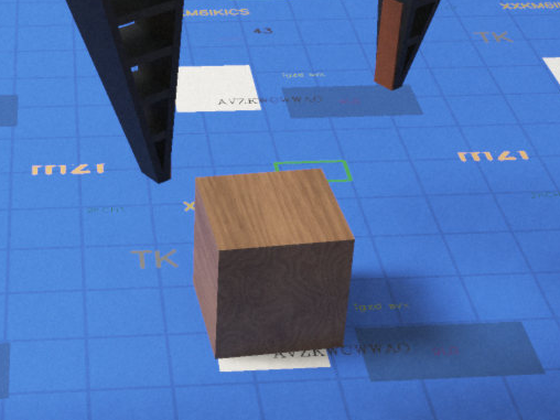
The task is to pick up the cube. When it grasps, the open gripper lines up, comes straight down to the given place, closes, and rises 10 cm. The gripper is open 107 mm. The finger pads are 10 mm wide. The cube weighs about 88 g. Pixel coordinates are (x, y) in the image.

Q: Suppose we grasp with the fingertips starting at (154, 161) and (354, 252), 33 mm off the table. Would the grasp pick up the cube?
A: No
